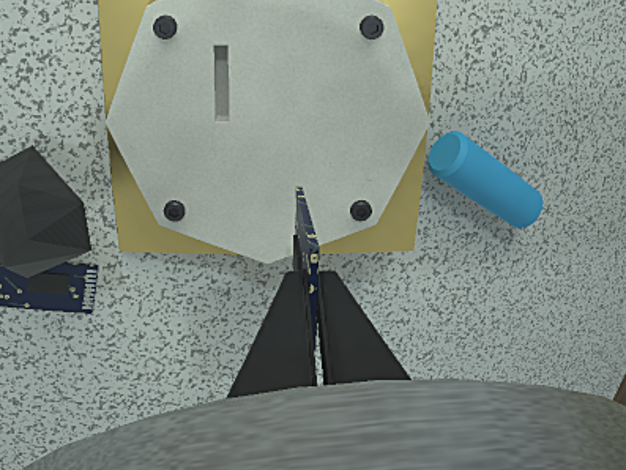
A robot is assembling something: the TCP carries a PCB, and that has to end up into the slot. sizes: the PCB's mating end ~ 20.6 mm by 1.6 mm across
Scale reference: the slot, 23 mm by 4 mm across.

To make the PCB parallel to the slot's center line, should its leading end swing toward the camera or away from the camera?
Toward

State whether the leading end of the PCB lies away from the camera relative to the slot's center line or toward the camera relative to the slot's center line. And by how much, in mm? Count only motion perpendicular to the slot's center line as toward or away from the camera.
Away, 23.9 mm

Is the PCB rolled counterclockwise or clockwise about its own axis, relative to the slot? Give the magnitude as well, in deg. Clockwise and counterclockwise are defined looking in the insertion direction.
0°

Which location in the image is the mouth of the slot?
(221,84)

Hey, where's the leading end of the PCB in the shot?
(298,228)

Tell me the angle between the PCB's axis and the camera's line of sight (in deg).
19°

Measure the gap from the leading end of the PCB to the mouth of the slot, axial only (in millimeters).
39.7 mm

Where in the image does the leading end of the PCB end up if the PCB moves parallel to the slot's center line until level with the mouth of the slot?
(290,162)

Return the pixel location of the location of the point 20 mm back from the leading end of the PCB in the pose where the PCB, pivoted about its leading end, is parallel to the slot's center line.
(303,274)
